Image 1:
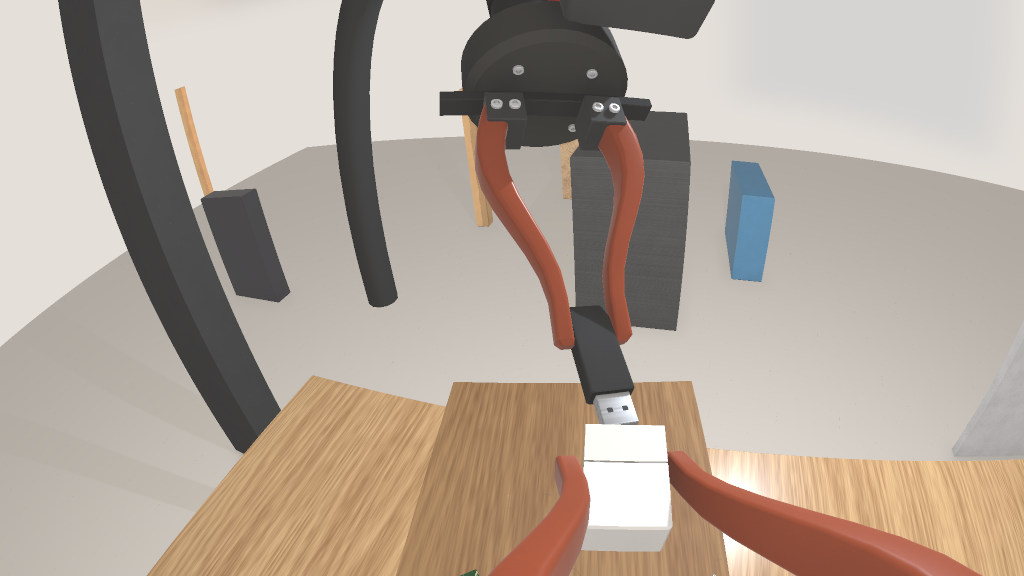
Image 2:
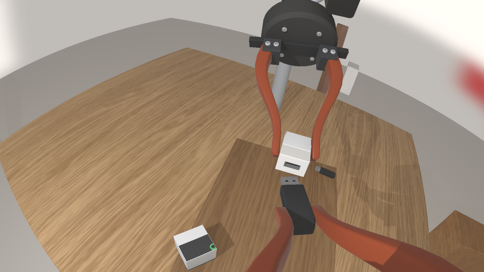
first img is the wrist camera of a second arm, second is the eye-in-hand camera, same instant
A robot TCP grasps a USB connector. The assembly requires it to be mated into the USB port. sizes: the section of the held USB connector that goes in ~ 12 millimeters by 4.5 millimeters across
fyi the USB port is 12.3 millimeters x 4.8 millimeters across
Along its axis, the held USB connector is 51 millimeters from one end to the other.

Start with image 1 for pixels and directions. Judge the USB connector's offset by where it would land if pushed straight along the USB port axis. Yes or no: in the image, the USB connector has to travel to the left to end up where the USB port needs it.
No
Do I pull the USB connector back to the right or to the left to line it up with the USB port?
right
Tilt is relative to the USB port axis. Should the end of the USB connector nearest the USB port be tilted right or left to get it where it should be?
left
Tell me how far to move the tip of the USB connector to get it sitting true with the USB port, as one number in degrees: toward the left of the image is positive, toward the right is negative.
14.3°
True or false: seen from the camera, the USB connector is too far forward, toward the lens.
False
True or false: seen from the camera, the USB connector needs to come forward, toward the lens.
True
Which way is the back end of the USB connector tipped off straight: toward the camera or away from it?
The back end is tipped toward the camera.
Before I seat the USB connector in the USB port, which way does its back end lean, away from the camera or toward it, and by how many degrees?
Toward the camera, by 11.9 degrees.
